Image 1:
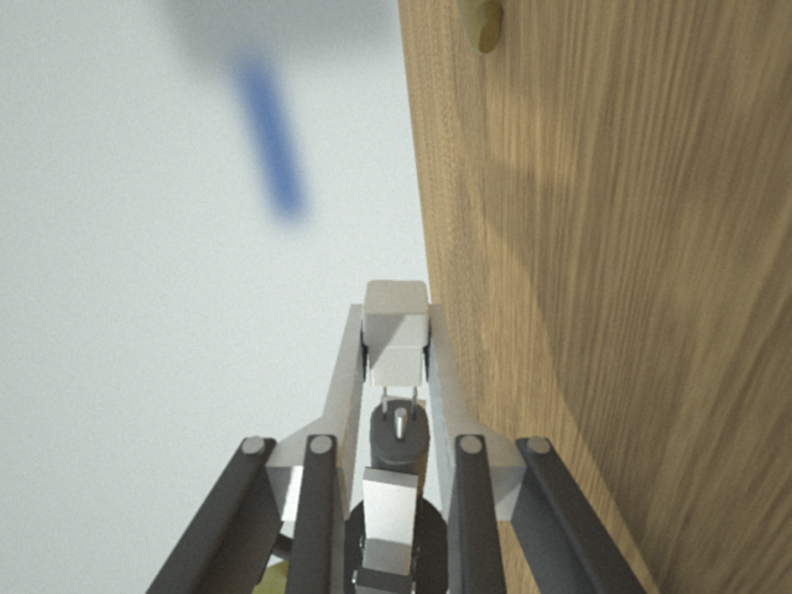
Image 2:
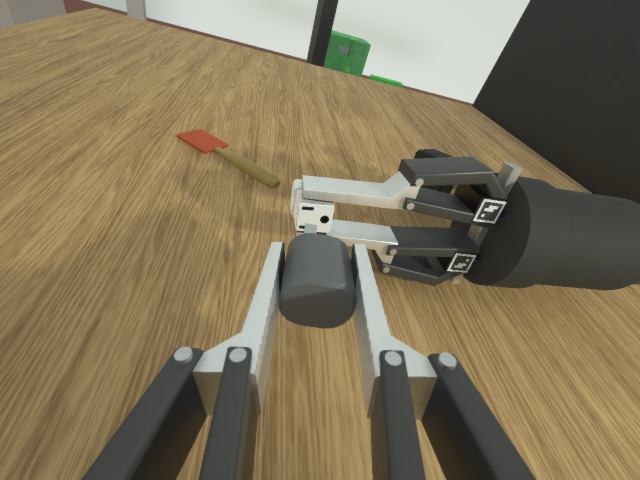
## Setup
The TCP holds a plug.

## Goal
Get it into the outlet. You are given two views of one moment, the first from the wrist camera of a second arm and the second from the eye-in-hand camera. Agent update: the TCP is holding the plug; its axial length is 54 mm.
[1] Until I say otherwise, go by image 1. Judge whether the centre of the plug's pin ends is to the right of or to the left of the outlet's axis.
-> right
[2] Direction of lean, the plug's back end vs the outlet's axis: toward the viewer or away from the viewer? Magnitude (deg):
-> 8° away
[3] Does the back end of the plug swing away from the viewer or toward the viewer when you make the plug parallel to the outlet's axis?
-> toward
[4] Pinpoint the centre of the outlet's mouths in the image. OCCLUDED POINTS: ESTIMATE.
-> (395, 368)
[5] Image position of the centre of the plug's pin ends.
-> (400, 399)
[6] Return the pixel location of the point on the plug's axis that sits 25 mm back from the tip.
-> (399, 435)
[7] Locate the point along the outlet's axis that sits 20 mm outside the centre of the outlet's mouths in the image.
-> (395, 406)
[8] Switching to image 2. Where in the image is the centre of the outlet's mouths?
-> (314, 218)
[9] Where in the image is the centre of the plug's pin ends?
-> (317, 236)
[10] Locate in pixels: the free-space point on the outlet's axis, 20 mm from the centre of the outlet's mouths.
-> (319, 237)
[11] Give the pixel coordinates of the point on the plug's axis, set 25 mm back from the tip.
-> (317, 263)
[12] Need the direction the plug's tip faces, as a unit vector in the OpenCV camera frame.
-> [-0.01, -0.53, 0.85]
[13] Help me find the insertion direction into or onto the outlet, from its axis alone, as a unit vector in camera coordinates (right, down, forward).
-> [-0.13, -0.56, 0.82]
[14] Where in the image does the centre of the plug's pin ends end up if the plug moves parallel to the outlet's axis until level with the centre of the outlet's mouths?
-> (314, 221)
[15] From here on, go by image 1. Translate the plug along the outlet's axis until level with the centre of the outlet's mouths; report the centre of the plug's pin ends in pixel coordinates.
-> (401, 368)
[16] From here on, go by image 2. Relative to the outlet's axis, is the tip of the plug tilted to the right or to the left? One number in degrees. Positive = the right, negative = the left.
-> 7
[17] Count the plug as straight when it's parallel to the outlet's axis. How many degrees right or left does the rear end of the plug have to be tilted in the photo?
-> 7° right.
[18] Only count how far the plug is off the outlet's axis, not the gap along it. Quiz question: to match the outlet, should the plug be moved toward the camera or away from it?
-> Toward it
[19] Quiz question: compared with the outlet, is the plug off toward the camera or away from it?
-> Away from it
